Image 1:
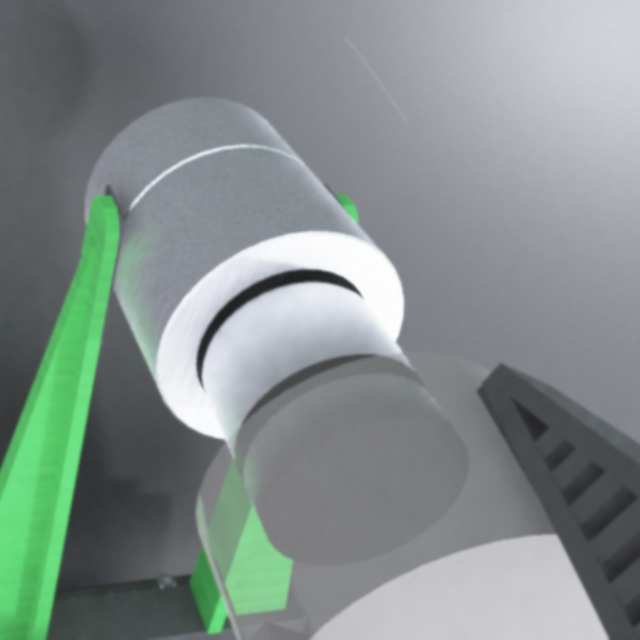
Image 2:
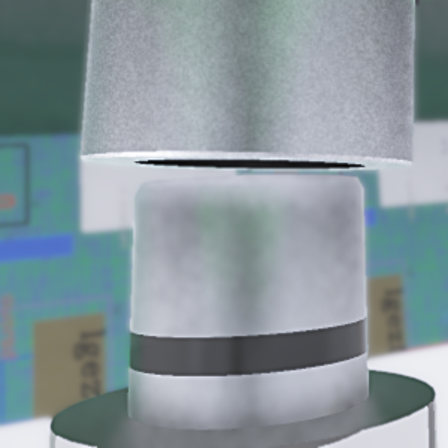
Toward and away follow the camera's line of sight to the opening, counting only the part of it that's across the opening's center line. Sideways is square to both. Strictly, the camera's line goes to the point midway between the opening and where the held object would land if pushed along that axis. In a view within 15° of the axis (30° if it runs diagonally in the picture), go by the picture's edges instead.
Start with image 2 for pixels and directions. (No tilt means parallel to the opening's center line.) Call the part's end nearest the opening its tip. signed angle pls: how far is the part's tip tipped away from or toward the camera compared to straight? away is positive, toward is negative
+2°
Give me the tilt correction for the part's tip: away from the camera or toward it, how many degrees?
Toward the camera, 2°
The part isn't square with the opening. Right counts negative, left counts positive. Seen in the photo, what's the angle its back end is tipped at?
-2°
